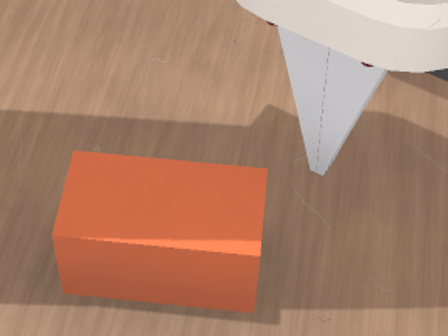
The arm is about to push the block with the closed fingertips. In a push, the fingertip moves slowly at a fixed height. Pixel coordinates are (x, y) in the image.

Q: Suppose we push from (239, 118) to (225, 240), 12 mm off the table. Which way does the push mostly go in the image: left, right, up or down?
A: down

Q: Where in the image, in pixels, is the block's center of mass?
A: (163, 232)

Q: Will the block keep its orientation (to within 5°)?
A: No
